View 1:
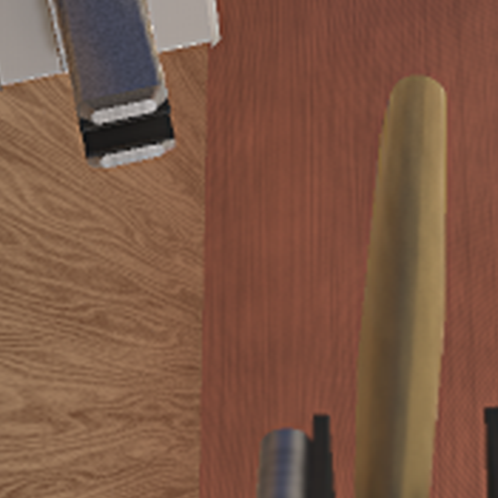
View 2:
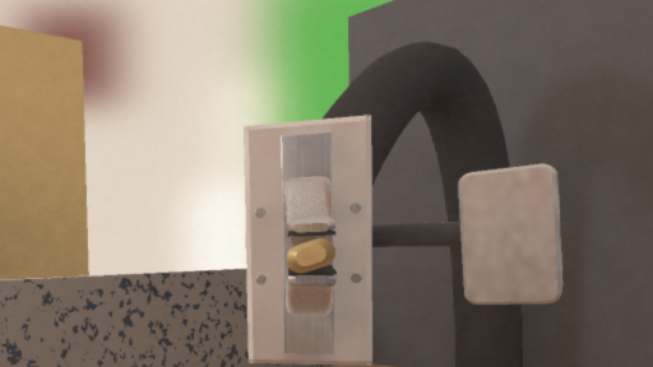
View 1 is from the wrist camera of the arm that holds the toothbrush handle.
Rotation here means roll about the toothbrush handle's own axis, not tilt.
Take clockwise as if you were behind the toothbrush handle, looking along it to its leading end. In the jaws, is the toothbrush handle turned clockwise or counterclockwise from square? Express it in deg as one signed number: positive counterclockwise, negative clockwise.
-17

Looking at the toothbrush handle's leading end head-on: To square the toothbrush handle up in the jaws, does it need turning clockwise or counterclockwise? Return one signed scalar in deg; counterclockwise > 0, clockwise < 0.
-17

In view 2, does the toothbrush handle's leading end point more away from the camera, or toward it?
Toward
